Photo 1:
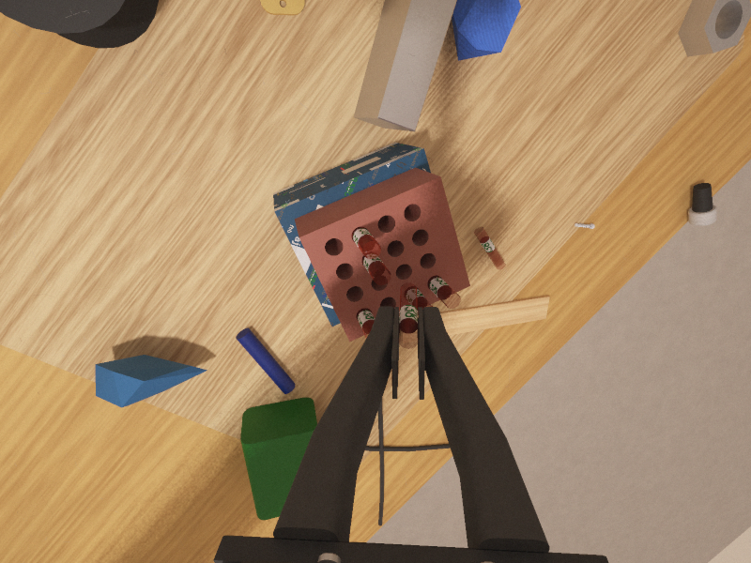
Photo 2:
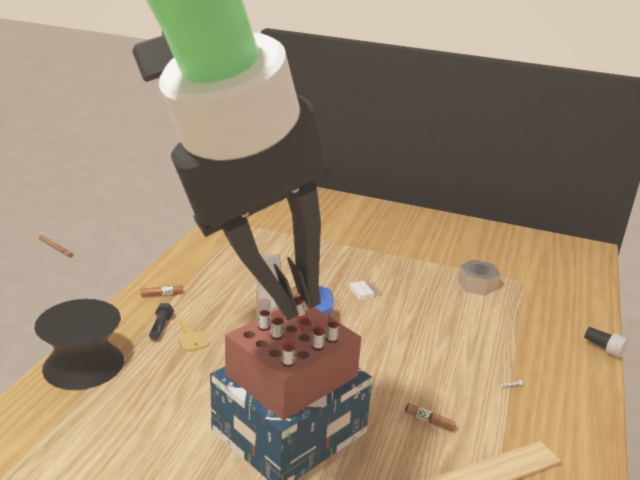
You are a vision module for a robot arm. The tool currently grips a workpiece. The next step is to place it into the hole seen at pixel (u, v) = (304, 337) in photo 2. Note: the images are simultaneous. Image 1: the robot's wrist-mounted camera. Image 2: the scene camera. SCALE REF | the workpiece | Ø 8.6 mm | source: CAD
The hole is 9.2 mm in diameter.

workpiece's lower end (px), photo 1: (408, 289)
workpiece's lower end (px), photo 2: (307, 330)
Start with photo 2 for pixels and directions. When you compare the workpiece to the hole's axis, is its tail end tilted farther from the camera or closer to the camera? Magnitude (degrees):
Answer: closer, 14°
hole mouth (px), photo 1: (403, 272)
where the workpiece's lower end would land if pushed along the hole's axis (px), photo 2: (306, 342)
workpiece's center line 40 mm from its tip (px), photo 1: (408, 336)
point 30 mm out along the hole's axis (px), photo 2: (306, 304)
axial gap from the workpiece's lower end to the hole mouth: 10.4 mm
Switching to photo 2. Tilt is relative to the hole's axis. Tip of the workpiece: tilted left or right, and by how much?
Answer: Right by 14°
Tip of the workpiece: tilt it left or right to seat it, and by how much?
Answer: Left by 14°
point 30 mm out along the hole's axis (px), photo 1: (423, 295)
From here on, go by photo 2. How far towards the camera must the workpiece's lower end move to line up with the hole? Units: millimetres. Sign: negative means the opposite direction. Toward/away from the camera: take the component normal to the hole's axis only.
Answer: -5.3
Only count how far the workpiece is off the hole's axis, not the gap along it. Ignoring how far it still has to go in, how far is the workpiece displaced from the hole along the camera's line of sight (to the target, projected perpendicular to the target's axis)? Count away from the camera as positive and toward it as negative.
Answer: -5.3 mm
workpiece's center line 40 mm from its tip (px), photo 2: (295, 293)
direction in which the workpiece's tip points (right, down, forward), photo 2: [0.20, 0.73, 0.66]
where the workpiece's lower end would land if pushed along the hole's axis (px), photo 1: (402, 281)
